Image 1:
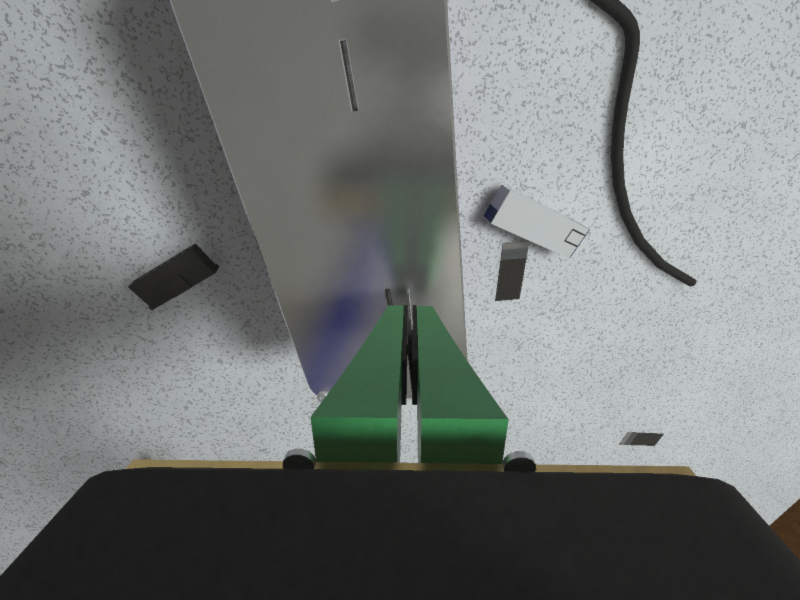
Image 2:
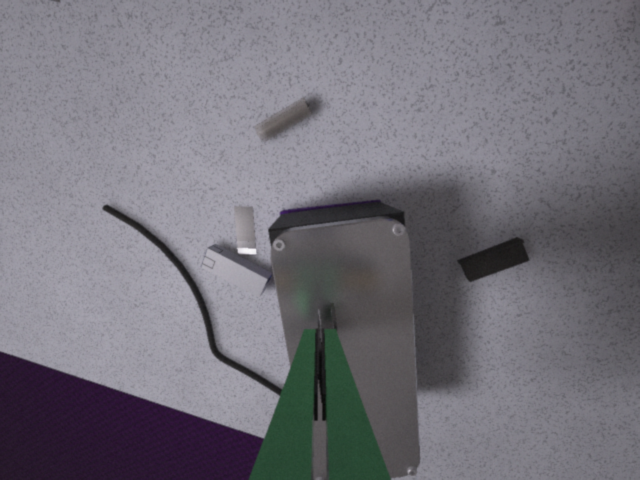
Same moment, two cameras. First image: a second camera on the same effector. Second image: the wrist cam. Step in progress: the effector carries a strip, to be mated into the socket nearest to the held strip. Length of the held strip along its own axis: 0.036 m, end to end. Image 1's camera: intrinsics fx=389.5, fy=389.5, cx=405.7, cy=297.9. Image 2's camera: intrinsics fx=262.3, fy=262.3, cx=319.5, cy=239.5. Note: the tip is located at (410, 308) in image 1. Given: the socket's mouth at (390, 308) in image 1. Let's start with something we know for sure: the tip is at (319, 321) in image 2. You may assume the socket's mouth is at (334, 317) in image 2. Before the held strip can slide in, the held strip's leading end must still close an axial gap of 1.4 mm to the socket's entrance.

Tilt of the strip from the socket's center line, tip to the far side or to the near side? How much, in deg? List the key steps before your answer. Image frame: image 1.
Tip at (410, 308)
30 mm back along its center line: (409, 355)
If it were straight, that would be at (408, 367)
The difference has a component of 11.6 px to the near side
At about 2.71 px/mm, that's 11.6 / 2.71 = 4.3 mm
Its back end leans asin(4.3 / 30) = 8° that way, so its tip points to the far side
Answer: 8° to the far side
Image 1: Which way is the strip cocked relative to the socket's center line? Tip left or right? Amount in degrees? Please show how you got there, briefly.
Tip at (410, 308)
30 mm back along its center line: (409, 355)
If it were straight, that would be at (408, 367)
The difference has a component of 0.7 px right
At about 3.57 px/mm, that's 0.7 / 3.57 = 0.2 mm
Its back end leans asin(0.2 / 30) = 0° that way
Answer: 0°
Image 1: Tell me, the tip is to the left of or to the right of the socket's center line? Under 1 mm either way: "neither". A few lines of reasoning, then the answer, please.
Tip at (410, 308), socket at (390, 308)
Gap along the axis ≈ 1.4 mm
Pushed straight in, it lands at (410, 305)
Its miss has a component of 19.6 px right
Scale that way ≈ 2.84 px/mm
Offset = 19.6 / 2.84 = 6.9 mm
Answer: right
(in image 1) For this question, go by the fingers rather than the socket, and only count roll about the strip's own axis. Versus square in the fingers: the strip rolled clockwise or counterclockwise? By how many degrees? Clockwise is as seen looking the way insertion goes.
5° counterclockwise
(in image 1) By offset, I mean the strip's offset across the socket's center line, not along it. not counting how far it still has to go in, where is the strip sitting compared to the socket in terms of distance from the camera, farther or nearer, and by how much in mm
nearer, 1.7 mm
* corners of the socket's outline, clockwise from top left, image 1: (384, 289), (389, 289), (395, 326), (391, 326)
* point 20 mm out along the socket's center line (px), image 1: (386, 344)
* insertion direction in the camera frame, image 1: [0.03, -0.54, 0.84]
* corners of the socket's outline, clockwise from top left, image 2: (330, 303), (333, 303), (337, 331), (334, 331)
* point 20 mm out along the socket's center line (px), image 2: (337, 342)
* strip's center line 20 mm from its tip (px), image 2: (319, 353)
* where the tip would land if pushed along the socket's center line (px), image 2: (319, 320)
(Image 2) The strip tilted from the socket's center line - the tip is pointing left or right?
right
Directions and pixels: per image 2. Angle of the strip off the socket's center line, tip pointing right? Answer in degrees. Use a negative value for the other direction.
2
